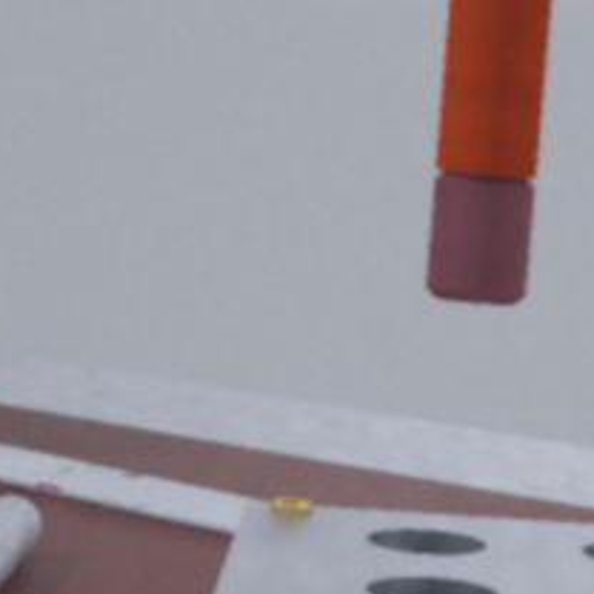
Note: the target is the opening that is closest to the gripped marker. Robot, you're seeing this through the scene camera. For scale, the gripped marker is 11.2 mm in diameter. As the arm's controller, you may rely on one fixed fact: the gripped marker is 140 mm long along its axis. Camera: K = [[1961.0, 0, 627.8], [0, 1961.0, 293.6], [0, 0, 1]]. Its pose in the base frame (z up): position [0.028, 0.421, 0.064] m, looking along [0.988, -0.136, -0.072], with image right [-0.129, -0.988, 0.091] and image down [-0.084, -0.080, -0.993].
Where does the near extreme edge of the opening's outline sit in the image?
(425, 554)

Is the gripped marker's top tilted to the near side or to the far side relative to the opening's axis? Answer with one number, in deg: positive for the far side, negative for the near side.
0

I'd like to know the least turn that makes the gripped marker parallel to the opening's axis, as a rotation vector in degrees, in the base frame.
[0, 0, 0]

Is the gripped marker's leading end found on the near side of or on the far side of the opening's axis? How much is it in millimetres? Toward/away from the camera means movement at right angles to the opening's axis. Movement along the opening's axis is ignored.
Far side, 1 mm

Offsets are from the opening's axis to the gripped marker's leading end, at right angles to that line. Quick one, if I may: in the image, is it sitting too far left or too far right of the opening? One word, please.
right

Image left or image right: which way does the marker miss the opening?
Image right

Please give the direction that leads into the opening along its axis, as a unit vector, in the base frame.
[0.00, 0.00, -1.00]

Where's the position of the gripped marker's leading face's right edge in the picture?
(516, 303)

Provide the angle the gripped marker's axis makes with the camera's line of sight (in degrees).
85°

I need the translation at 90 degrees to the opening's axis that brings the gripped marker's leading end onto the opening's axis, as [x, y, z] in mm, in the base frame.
[-0.6, 3.1, 0.0]

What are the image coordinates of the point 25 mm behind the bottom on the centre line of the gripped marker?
(494, 73)

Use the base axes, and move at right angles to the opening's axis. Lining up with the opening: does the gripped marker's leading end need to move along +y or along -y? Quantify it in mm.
+y, 3 mm

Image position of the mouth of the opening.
(426, 541)

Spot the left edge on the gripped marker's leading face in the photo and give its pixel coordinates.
(433, 296)

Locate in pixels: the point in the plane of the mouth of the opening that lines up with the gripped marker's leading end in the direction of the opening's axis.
(454, 542)

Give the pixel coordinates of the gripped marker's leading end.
(475, 300)

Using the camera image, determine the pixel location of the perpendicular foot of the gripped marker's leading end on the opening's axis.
(447, 298)

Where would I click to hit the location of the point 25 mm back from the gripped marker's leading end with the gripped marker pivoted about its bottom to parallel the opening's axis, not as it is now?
(494, 73)

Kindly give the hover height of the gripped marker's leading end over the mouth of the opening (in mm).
27 mm
